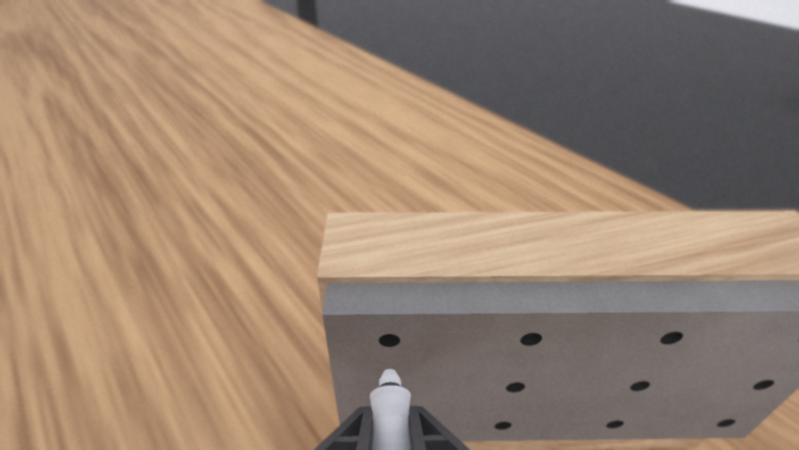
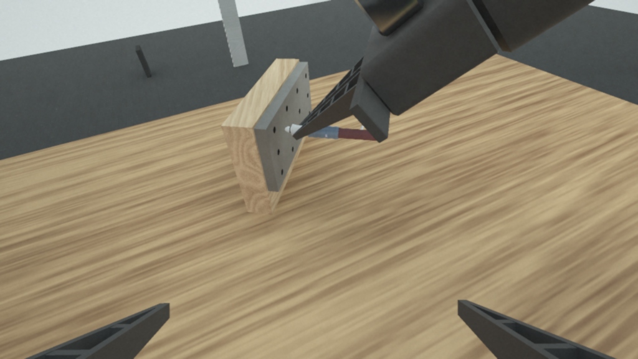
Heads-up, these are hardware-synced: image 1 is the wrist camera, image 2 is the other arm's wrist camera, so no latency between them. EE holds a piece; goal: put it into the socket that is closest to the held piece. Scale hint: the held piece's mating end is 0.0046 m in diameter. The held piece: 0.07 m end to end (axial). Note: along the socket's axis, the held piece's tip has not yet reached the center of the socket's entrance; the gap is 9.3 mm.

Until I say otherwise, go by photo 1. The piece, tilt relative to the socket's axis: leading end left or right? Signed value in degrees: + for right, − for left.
-1.0
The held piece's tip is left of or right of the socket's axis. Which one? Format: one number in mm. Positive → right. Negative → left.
0.1
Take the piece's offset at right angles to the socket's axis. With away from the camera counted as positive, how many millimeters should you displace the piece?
1.3 mm
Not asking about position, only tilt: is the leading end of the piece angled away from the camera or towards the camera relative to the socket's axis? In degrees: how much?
Towards, 1.1 deg
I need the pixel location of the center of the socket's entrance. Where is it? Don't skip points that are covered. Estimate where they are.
(389, 340)
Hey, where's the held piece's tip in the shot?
(389, 372)
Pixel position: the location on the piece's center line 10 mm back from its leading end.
(390, 416)
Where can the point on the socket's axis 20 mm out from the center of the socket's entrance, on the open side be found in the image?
(389, 422)
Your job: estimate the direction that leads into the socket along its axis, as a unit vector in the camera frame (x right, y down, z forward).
[-0.02, -0.65, 0.76]
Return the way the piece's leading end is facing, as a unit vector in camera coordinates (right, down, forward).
[-0.03, -0.66, 0.75]
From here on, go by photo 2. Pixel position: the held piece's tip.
(285, 129)
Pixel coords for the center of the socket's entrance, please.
(274, 129)
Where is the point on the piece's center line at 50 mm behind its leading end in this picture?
(350, 133)
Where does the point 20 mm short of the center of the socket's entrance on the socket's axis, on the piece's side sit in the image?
(299, 131)
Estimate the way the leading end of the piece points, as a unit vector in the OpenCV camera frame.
[-0.98, -0.10, 0.18]
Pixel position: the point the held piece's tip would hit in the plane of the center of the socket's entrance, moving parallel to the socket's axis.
(274, 128)
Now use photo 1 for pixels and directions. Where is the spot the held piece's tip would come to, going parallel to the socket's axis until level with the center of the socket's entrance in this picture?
(389, 337)
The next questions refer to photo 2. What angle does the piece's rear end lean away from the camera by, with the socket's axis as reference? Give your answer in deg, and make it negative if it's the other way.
1.4
